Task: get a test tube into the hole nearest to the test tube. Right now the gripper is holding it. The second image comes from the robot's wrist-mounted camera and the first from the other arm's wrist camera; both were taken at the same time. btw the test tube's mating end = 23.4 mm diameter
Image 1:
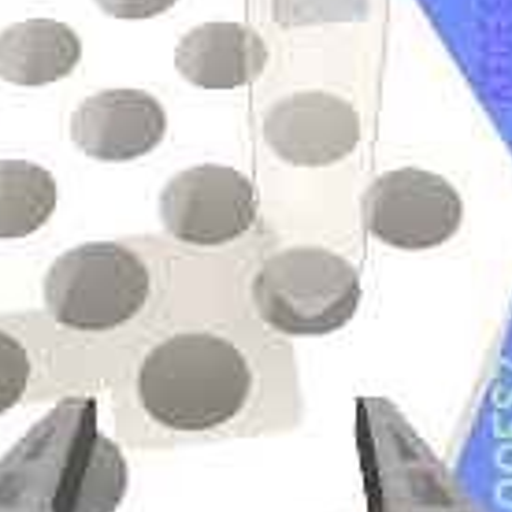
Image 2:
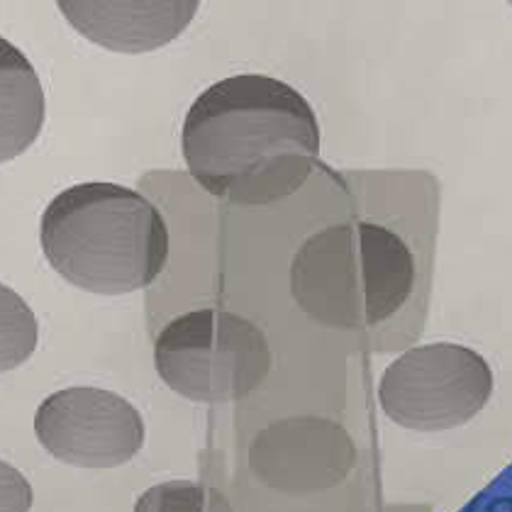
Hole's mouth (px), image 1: [307, 290]
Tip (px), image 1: [309, 306]
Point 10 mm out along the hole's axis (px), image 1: [308, 265]
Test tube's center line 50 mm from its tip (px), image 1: [313, 162]
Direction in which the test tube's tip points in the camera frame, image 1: [0.02, 0.51, 0.86]
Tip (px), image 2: [286, 154]
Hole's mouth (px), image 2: [250, 142]
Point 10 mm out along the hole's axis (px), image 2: [250, 172]
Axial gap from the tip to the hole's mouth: 3.1 mm
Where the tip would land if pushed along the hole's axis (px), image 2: [286, 145]
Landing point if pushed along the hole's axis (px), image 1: [309, 314]
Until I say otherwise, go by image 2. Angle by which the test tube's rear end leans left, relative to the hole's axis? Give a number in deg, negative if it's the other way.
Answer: 0
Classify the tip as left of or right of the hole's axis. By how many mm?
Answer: Right, 6.5 mm
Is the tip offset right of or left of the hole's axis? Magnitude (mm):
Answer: Right, 6.5 mm
